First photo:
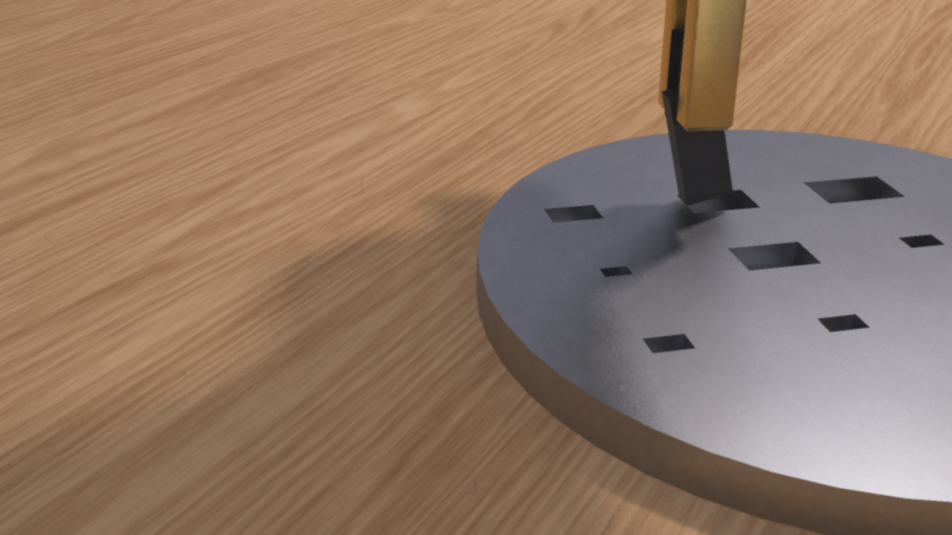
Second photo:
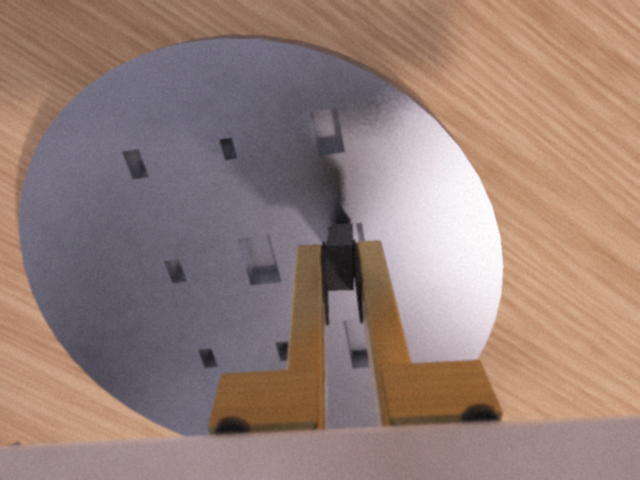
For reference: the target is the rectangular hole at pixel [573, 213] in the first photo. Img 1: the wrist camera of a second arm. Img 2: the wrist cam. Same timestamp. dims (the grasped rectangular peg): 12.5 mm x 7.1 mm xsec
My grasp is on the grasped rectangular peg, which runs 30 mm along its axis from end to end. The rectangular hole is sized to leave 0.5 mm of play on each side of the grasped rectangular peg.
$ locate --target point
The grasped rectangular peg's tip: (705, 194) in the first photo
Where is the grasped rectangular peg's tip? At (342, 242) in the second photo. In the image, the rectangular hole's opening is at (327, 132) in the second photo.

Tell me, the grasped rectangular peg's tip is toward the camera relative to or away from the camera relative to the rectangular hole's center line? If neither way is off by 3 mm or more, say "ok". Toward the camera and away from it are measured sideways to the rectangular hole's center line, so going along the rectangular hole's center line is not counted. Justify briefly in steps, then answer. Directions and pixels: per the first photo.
The first photo: tip at (705, 194), rectangular hole at (573, 213)
The second photo: tip at (342, 242), rectangular hole at (327, 132)
Let g be the gap along the axis, d the offset away from the first photo's camera, and s the offset to the right in the first photo
s ≈ 33.1 mm
In the first photo it looks 7.6 mm out along the axis: 0.9 g + 0.43 d - 0.03 s = 7.6
In the second photo it looks 12.6 mm across the axis (right is positive): 1.0 d - 0.02 s = 12.6
Solving: g = 3.2 mm, d = 13.3 mm
So: Away
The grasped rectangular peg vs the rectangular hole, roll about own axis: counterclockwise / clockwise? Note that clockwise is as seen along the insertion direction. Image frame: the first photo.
Clockwise
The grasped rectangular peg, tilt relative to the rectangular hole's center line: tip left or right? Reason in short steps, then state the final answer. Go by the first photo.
Tip at (705, 194)
10 mm back along its center line: (700, 159)
If it were straight, that would be at (710, 158)
The difference has a component of 10.2 px left
At about 3.96 px/mm, that's 10.2 / 3.96 = 2.6 mm
Its tail end leans asin(2.6 / 10) = 15° that way, so its tip points right
So: Right
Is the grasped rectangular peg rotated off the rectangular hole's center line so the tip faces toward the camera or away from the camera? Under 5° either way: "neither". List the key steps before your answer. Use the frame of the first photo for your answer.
If it were straight, the grasped rectangular peg would be seen about 66° from end-on
It's seen about 63° from end-on
Its tail end leans 66 - 63 = 3° toward the camera, so its tip points away from the camera
So: neither
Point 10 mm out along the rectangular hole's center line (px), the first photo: (576, 177)
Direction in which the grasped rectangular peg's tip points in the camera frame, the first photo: [0.24, 0.84, 0.48]
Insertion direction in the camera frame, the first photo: [-0.03, 0.88, 0.48]
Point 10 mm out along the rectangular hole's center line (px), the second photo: (325, 142)
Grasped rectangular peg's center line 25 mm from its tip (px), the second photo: (340, 263)
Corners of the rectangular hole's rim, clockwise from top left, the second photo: (310, 112), (337, 107), (345, 152), (318, 156)
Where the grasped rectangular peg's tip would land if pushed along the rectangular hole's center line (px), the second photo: (343, 238)
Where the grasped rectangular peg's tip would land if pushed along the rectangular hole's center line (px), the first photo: (704, 204)
